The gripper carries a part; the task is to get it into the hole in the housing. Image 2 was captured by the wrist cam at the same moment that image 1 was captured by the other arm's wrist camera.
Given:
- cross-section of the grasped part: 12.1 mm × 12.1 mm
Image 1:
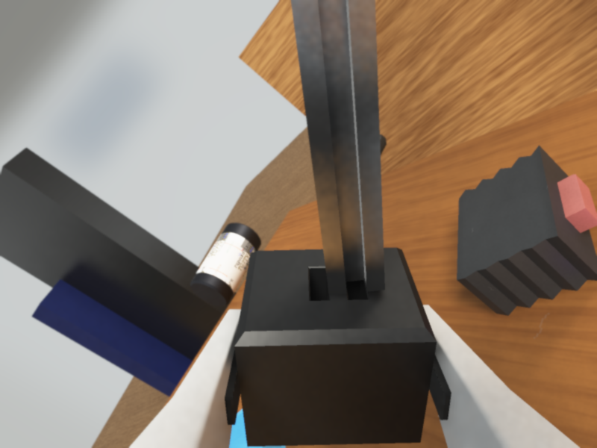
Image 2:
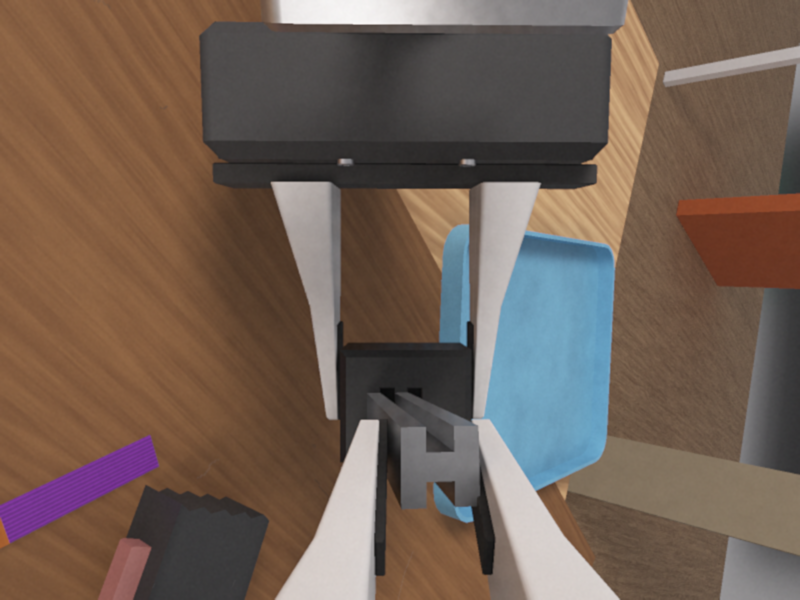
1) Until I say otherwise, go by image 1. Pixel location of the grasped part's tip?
[353, 274]

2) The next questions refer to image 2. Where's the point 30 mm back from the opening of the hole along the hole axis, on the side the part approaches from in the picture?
[401, 431]

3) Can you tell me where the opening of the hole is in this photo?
[400, 409]

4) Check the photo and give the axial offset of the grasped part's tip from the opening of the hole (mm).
1.4 mm

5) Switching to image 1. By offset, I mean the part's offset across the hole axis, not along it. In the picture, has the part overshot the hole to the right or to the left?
It has overshot to the right.

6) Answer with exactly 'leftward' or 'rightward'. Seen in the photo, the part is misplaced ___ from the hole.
rightward

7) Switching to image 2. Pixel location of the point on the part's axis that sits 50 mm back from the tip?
[409, 435]

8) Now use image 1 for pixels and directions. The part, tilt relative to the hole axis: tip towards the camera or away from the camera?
Away

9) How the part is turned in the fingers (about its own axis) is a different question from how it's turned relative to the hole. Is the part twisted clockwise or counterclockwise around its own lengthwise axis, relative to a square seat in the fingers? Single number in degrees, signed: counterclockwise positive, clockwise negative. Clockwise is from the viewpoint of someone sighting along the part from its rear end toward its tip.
0

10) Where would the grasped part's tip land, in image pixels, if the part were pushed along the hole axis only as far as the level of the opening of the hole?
[353, 279]

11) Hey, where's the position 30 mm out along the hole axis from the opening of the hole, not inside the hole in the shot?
[339, 157]

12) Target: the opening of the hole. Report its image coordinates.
[337, 282]

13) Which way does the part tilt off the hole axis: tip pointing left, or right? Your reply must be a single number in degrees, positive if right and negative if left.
5

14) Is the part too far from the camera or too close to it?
Too far from the camera, by 1.4 mm.

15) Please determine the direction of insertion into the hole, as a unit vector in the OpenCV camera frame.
[0.02, 0.88, 0.48]

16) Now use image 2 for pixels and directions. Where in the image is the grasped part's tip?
[387, 413]

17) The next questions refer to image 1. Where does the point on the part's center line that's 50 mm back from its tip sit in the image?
[334, 46]

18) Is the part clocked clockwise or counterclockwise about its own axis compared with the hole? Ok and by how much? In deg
0 degrees

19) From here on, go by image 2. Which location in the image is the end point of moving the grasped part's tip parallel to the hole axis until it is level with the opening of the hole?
[387, 412]
